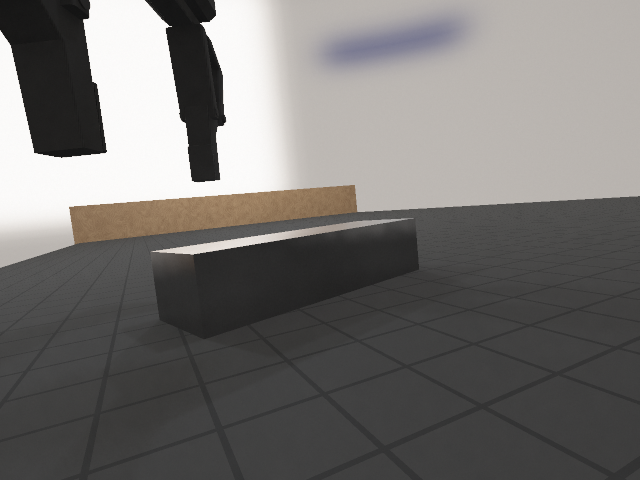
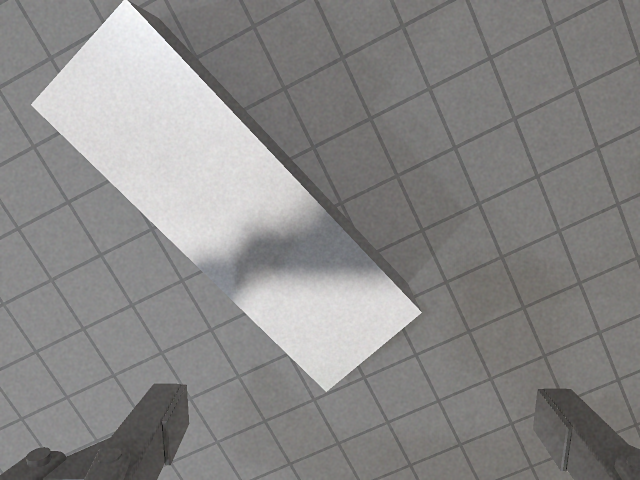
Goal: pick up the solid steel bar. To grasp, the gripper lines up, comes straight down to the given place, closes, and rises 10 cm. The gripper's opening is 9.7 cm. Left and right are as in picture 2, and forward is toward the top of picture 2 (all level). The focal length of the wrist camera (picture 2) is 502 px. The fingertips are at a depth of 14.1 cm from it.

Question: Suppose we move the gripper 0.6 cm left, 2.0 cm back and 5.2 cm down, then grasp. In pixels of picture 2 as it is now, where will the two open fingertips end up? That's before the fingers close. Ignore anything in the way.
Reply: (211, 375) and (460, 378)

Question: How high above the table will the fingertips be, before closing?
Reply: 0.9 cm

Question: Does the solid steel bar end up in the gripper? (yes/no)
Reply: no

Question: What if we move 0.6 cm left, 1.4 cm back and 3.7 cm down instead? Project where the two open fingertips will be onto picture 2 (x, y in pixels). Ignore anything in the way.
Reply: (200, 381) and (471, 384)
